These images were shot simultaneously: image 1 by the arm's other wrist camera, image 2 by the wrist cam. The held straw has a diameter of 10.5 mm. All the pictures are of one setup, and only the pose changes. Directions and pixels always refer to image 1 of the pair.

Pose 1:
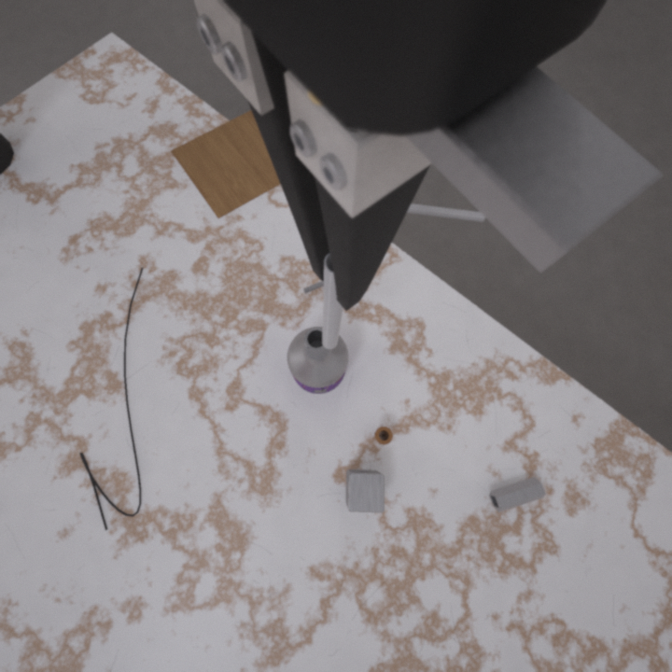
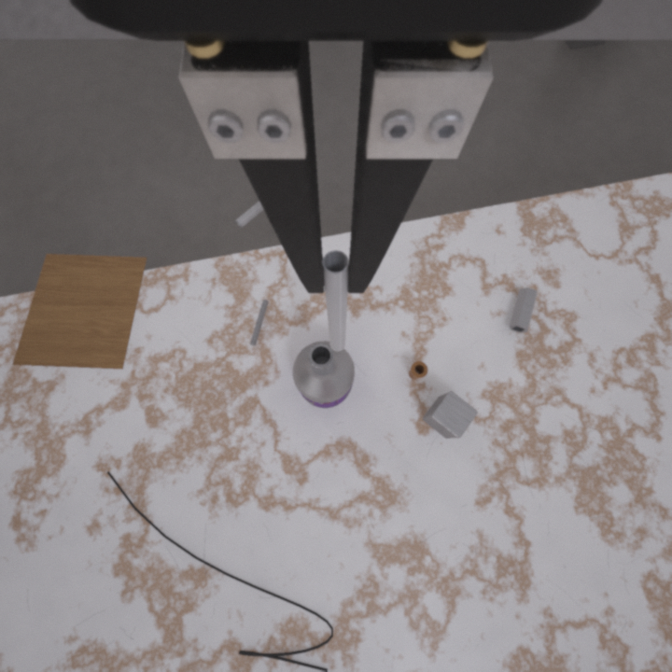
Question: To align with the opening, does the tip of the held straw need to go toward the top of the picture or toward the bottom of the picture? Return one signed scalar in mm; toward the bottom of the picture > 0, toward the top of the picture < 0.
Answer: -7.9
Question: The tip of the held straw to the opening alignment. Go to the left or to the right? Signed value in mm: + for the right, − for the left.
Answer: -9.7
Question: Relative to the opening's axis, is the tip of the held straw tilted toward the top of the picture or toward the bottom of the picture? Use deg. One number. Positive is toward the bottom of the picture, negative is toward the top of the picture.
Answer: 1
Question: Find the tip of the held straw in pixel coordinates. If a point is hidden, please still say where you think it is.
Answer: (329, 341)
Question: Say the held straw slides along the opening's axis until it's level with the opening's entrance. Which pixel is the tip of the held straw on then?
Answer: (329, 349)

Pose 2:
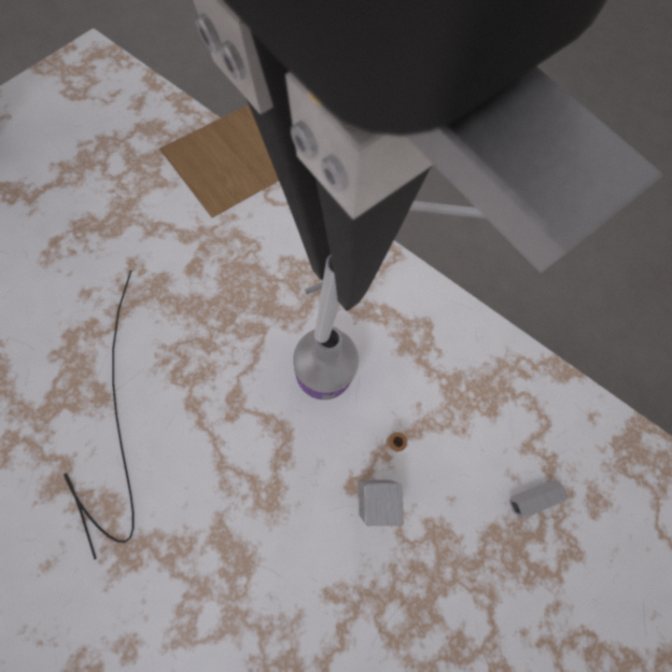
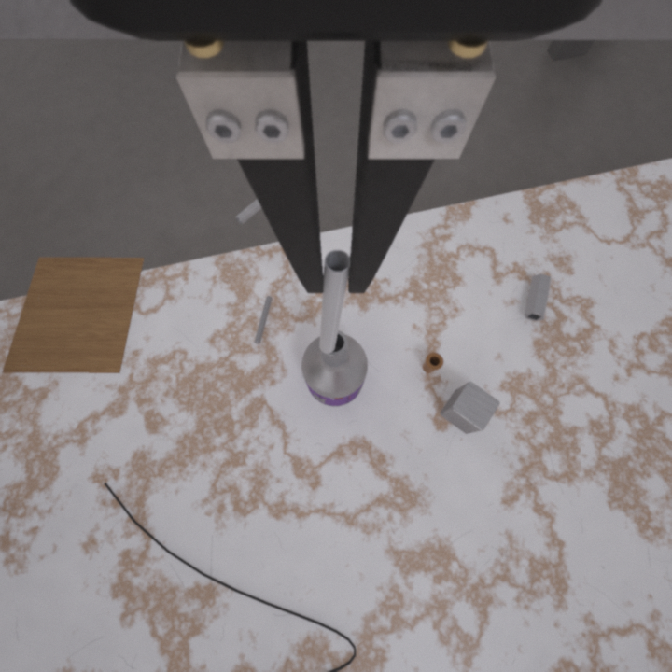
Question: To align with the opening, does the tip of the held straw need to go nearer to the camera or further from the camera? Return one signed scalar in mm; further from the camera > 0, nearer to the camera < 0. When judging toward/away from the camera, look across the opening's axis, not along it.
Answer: -1.4
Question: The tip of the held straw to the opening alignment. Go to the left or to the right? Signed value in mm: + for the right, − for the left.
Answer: 5.4
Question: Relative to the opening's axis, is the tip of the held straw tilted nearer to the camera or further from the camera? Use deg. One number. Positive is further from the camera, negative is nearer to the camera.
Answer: 3
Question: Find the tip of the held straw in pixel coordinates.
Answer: (321, 335)
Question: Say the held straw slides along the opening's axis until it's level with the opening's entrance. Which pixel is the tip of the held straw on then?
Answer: (321, 335)
